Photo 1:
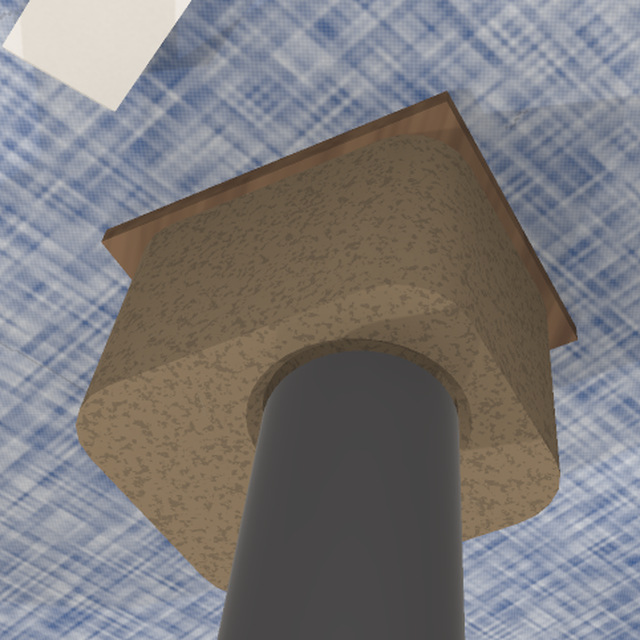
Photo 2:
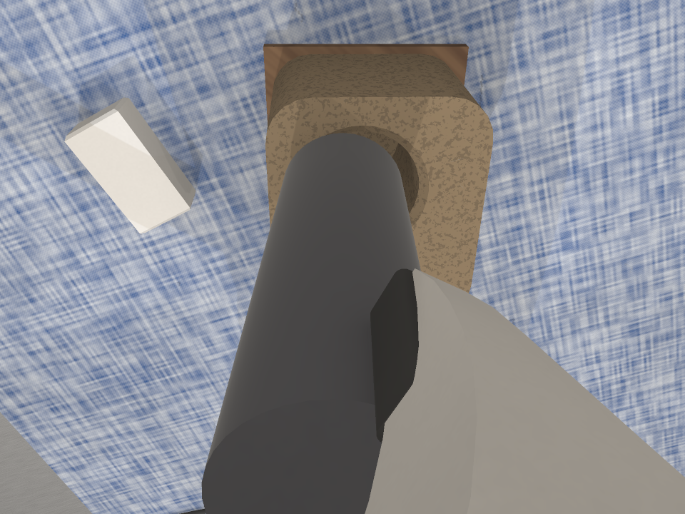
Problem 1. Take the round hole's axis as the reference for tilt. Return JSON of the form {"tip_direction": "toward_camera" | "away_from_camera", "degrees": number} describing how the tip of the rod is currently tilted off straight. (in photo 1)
{"tip_direction": "away_from_camera", "degrees": 5}
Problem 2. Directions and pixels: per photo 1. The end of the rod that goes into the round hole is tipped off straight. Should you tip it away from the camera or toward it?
toward
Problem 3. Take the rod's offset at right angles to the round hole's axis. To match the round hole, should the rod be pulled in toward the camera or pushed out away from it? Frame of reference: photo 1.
Pushed out
